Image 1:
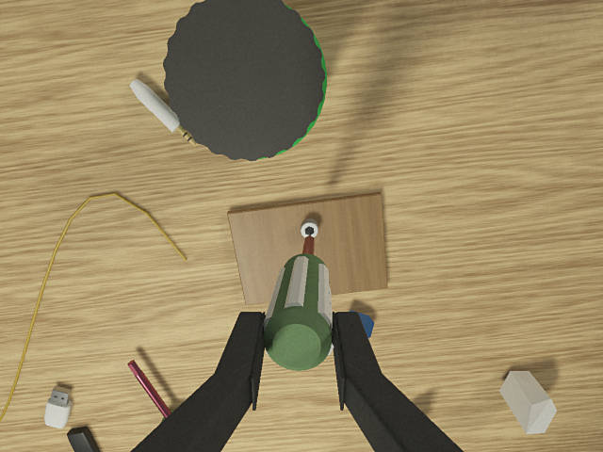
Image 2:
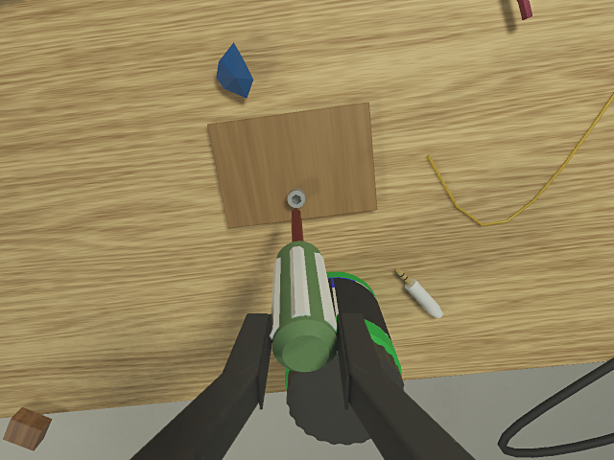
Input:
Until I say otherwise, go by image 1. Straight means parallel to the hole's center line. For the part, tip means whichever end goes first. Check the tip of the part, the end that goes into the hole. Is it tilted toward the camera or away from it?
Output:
Away from it

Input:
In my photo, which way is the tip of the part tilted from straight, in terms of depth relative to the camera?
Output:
Away from the camera

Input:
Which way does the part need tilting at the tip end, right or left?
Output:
Left

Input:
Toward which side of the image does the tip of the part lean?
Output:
Right

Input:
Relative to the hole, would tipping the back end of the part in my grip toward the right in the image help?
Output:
Yes

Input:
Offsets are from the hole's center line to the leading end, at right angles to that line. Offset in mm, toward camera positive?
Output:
2.5 mm

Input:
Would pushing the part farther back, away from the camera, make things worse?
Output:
No

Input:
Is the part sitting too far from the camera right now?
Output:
No
